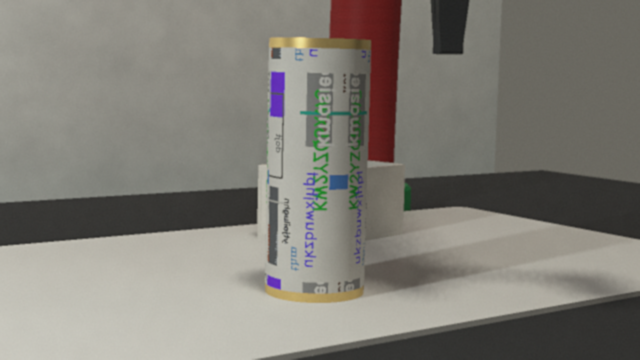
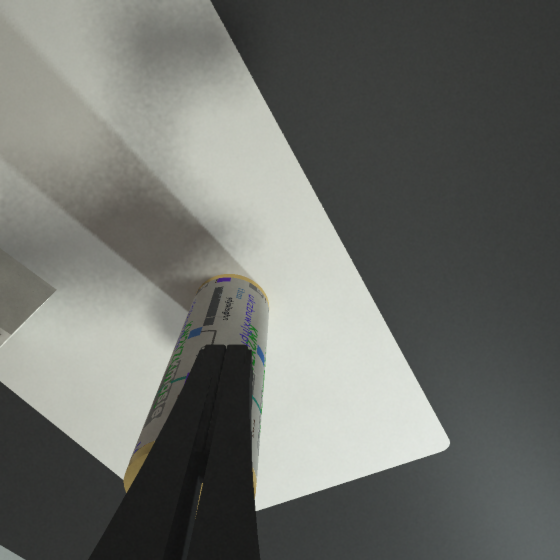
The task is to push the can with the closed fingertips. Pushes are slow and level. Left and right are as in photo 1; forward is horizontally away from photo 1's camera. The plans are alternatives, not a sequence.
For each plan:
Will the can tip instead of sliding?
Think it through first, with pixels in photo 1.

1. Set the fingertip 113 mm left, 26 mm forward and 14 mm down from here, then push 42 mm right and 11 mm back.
Center of mass: (317, 167)
Path: (229, 75) to (307, 77)
The push is 114 mm up, and the edge of the base is 26 mm past the center of mass.
Tipping takes table friction over about 0.2, and most tables have more.
Answer: Yes

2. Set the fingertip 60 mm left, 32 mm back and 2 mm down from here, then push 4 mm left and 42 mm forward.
Center of mass: (317, 167)
Path: (329, 55) to (321, 55)
The push is 126 mm up, and the edge of the base is 26 mm past the center of mass.
Tipping takes table friction over about 0.2, and most tables have more.
Answer: Yes
